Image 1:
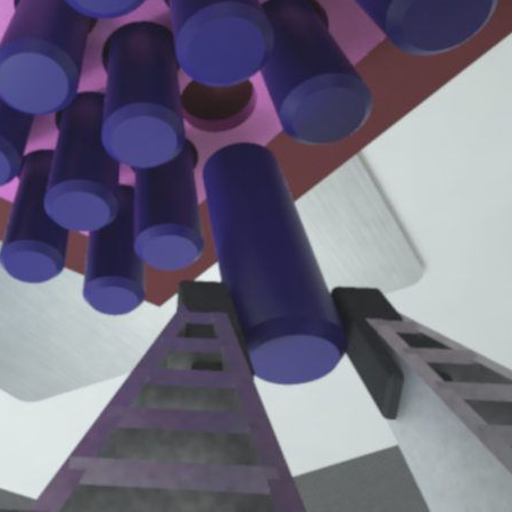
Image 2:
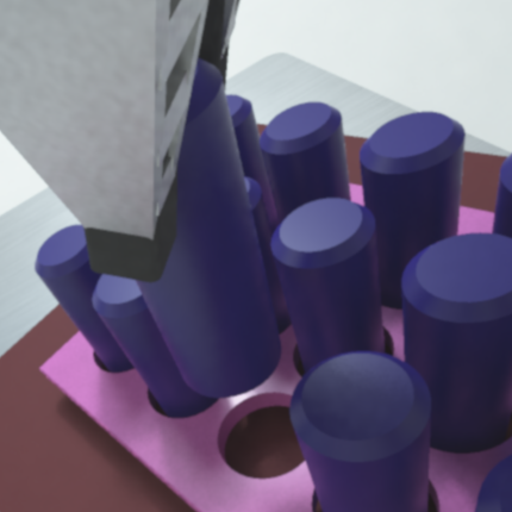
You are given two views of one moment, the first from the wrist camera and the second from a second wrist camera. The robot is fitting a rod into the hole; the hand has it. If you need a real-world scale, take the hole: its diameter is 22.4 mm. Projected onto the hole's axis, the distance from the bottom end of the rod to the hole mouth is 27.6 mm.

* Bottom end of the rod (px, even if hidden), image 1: (239, 167)
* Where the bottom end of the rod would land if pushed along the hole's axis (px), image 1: (222, 102)
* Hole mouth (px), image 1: (217, 102)
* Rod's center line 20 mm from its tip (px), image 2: (203, 281)
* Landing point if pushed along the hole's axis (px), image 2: (265, 438)
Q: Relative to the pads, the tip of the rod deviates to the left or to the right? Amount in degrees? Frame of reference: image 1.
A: 0°
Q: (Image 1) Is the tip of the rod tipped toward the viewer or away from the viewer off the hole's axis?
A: Away
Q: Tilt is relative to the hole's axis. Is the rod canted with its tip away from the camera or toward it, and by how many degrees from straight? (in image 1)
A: Tip away from the camera, 3°
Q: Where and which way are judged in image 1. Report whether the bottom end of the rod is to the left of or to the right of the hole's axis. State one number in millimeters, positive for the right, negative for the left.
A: 1
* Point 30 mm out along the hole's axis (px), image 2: (228, 348)
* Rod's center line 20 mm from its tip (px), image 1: (256, 228)
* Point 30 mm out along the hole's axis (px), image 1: (234, 174)
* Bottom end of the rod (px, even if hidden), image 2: (231, 362)
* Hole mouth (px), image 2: (265, 433)
